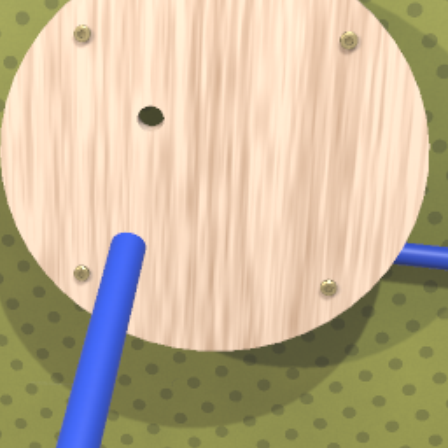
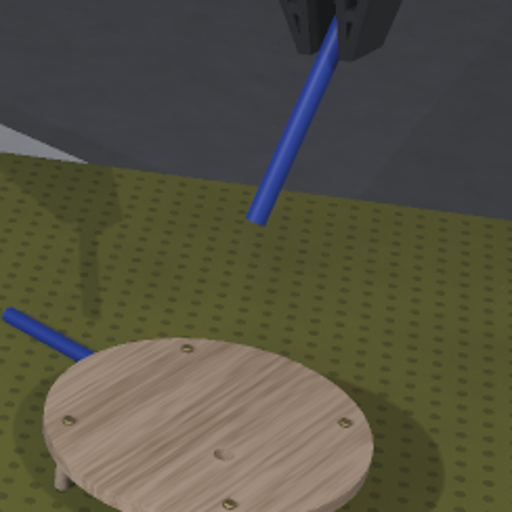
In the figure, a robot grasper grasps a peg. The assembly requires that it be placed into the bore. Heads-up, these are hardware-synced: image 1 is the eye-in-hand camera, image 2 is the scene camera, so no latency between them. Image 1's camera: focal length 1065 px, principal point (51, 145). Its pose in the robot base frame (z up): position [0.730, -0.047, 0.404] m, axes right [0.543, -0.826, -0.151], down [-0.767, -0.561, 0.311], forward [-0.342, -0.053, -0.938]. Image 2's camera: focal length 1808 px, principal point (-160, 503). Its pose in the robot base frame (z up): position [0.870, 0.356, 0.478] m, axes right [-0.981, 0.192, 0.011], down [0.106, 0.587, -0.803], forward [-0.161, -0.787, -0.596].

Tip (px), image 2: (255, 220)
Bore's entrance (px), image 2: (224, 454)
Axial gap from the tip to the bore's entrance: 82.2 mm
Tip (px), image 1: (128, 245)
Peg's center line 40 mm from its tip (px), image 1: (81, 434)
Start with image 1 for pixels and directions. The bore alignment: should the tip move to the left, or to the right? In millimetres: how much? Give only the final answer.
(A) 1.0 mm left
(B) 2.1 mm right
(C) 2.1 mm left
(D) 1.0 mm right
A
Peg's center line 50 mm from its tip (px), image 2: (329, 54)
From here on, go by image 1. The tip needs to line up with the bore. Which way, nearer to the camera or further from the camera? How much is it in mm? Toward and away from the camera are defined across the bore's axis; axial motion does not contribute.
Further, 2.1 mm
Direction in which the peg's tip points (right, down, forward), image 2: [-0.31, 0.85, 0.41]
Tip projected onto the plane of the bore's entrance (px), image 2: (216, 455)
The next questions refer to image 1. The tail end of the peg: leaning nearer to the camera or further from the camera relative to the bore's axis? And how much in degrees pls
Further, 21°
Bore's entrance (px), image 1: (150, 119)
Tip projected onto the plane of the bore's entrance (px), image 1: (156, 111)
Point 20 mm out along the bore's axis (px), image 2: (232, 401)
